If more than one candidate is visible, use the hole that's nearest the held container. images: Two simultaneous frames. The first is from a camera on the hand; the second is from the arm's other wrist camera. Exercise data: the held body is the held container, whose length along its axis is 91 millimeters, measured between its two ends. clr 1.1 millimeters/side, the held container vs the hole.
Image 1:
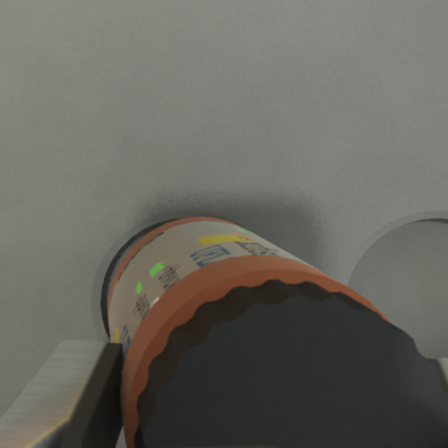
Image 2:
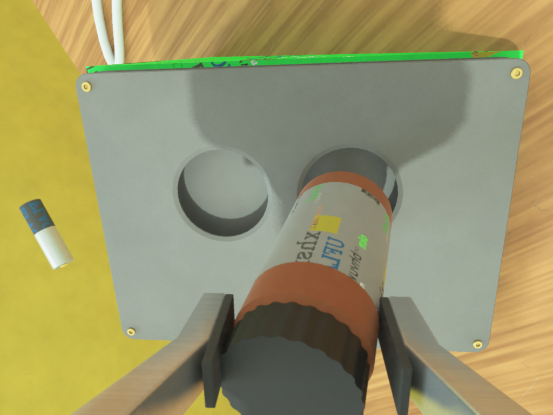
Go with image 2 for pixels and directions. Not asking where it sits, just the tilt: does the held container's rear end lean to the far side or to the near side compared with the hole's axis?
Far side

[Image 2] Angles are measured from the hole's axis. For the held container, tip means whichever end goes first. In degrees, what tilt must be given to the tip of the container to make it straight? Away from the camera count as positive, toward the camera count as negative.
+7°

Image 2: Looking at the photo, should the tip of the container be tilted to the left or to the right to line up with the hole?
To the left.

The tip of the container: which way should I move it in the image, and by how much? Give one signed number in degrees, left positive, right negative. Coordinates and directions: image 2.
11°

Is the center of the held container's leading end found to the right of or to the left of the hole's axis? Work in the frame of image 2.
Left

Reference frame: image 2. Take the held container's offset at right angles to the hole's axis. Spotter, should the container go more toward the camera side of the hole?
Yes

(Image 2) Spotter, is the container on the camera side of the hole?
No

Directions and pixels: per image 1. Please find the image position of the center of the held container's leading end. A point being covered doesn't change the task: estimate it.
(198, 306)

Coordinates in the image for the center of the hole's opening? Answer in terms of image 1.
(189, 306)

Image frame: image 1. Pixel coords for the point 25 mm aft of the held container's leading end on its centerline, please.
(215, 332)

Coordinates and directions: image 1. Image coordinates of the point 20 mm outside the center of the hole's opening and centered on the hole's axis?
(183, 339)

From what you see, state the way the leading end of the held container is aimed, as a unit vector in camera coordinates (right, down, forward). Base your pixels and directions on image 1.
[-0.11, 0.04, 0.99]

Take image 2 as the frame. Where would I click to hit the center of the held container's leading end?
(343, 212)

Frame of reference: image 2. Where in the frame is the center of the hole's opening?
(349, 195)

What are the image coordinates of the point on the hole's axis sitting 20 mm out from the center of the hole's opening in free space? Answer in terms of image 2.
(351, 211)

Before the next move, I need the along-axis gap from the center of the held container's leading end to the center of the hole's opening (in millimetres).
11 mm

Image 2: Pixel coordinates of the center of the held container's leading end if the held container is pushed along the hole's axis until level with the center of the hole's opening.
(342, 203)

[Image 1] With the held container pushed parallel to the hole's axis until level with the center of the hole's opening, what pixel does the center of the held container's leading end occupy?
(200, 290)

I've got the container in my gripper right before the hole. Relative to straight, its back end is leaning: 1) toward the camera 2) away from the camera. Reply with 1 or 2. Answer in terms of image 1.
1

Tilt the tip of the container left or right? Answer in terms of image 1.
Right

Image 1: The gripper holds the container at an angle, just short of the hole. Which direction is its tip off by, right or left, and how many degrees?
Left, 9 degrees
